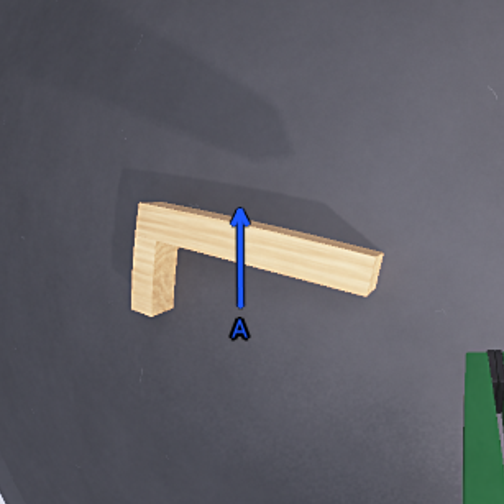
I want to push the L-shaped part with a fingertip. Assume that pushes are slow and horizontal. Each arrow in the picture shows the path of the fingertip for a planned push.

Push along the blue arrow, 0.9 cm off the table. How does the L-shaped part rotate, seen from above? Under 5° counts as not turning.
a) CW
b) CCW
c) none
b

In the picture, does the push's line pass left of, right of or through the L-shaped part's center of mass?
Right of it

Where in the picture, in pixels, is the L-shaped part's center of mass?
(219, 248)

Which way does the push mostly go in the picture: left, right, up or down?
up

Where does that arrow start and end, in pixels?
From (240, 305) to (240, 210)
